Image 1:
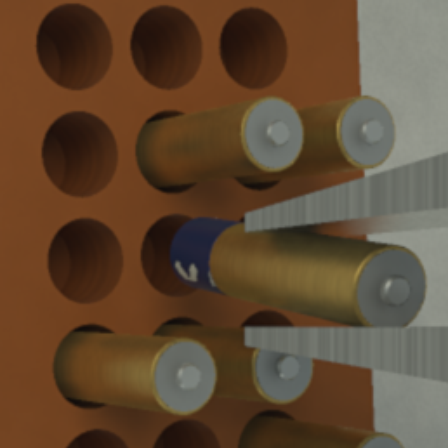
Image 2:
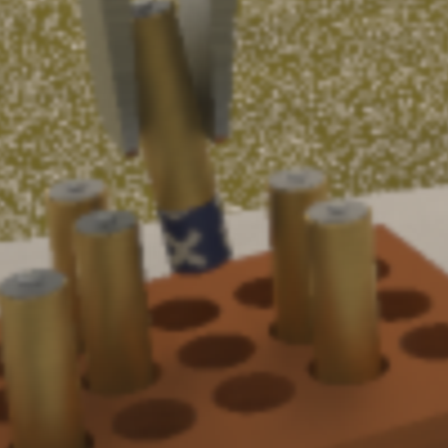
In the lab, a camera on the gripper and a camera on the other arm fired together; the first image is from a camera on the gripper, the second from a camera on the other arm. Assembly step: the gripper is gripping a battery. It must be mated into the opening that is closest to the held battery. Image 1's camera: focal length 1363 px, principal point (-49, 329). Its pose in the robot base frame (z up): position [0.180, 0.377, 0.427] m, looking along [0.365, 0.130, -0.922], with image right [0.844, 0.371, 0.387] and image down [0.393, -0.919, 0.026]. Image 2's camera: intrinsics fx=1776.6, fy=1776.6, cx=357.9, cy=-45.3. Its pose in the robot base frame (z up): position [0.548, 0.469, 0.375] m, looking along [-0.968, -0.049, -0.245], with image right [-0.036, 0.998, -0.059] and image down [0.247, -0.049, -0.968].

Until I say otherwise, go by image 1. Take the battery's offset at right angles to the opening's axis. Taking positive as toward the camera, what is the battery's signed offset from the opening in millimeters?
+4.6 mm

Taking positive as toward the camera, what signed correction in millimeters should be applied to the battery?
-4.6 mm

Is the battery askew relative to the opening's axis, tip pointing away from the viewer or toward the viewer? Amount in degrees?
3.2° away

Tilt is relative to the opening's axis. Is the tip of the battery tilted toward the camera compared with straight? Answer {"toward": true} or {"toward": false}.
{"toward": false}
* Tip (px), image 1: (200, 252)
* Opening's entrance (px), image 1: (176, 255)
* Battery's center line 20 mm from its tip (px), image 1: (276, 267)
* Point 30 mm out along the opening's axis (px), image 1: (294, 250)
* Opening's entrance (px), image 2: (216, 351)
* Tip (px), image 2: (202, 262)
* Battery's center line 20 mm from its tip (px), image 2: (175, 149)
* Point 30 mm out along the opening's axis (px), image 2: (201, 178)
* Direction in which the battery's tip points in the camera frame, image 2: [0.19, 0.95, 0.24]
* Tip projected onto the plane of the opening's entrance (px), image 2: (208, 339)
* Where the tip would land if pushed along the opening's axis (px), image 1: (151, 254)
